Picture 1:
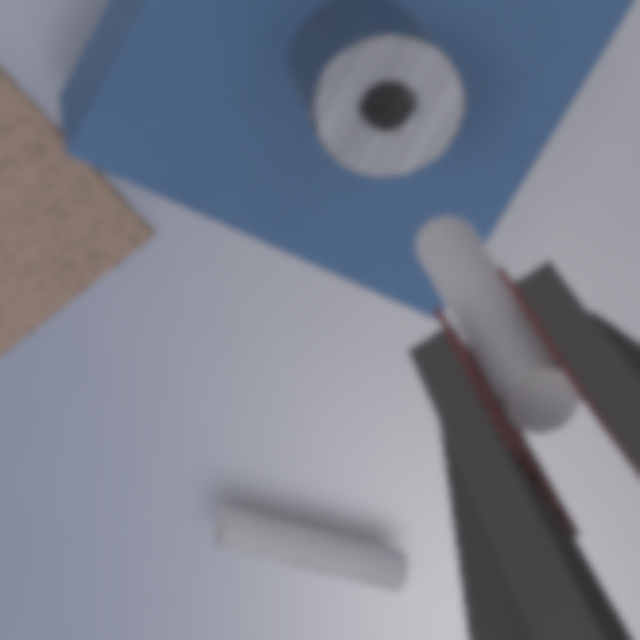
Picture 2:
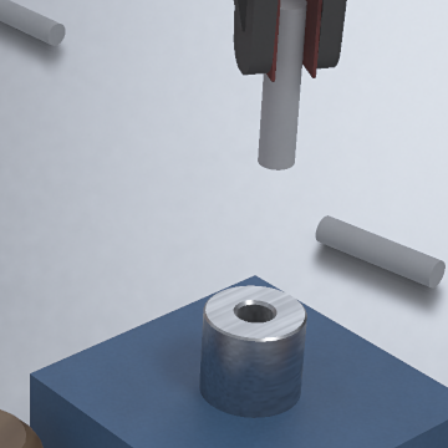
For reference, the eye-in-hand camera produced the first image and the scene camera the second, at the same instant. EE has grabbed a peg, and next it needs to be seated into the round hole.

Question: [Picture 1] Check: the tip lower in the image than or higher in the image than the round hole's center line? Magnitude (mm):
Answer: lower, 3.6 mm

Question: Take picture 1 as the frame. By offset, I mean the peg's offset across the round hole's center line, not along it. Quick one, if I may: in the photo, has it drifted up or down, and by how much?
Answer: Down, 3.6 mm
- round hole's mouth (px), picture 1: [388, 108]
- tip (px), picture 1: [446, 243]
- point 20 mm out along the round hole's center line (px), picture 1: [432, 176]
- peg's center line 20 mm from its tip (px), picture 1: [506, 341]
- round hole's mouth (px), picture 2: [255, 311]
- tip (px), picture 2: [276, 161]
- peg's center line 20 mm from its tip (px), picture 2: [283, 57]
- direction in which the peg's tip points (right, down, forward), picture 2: [0.02, 0.86, 0.51]
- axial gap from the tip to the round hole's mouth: 29.2 mm
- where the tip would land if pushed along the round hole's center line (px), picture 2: [266, 303]
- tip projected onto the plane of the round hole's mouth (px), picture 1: [380, 135]

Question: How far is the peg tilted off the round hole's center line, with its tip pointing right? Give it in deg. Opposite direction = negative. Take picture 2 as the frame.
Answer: 0
